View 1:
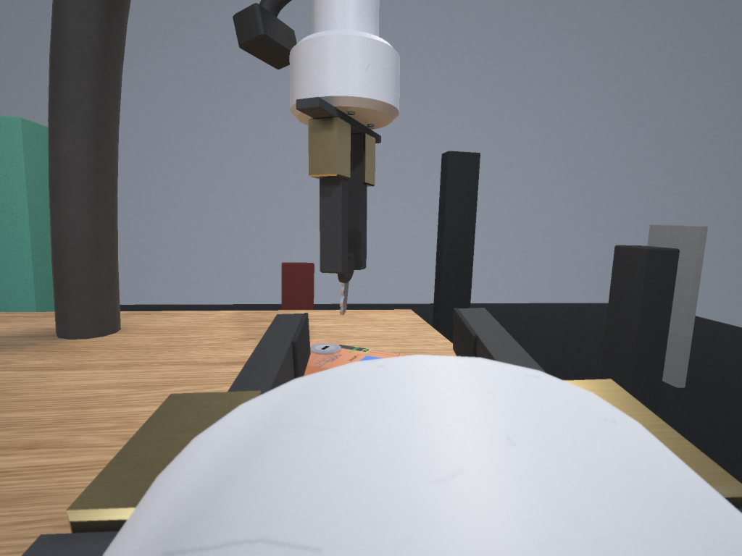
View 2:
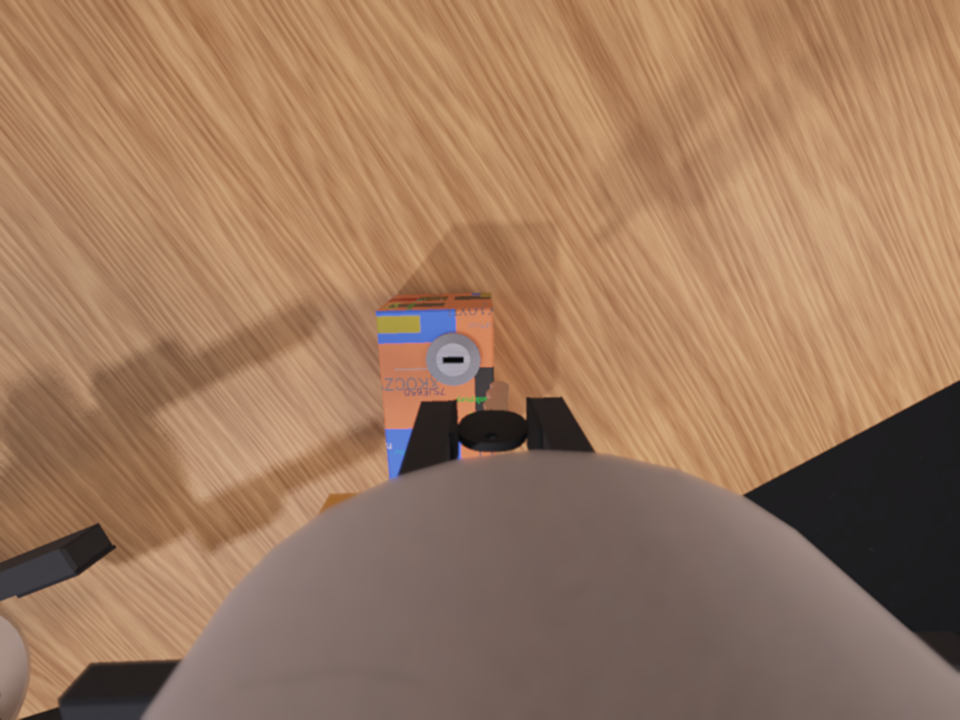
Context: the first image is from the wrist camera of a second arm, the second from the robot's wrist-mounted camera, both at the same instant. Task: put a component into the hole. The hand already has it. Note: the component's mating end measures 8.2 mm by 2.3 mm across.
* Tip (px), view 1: [342, 314]
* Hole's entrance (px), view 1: [325, 347]
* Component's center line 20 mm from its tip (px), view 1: [344, 288]
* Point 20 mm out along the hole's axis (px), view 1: [325, 320]
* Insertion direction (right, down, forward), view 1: [-0.03, 0.99, 0.14]
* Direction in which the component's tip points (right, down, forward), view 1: [-0.10, 0.96, 0.26]
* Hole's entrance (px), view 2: [453, 360]
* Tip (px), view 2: [498, 383]
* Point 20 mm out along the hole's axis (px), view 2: [450, 373]
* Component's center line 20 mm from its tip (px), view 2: [495, 407]
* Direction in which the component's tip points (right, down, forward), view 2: [0.09, -0.36, 0.93]
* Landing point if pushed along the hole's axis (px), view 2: [497, 368]
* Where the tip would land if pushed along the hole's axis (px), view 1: [341, 341]
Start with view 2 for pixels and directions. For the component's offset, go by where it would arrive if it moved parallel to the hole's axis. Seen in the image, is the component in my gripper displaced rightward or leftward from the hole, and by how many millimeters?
Rightward, 19 mm
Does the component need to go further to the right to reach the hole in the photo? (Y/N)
N
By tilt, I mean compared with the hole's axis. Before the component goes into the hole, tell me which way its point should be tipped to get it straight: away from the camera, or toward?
Away
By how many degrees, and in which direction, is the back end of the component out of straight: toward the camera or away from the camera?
7°, away from the camera
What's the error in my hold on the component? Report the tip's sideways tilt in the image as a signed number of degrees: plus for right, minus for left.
4°
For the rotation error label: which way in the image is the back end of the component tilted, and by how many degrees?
Left, 4°
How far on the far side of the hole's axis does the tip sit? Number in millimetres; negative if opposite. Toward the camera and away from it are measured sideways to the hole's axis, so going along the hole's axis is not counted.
+3
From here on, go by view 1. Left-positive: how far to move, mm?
12 mm
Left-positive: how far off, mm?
-12 mm
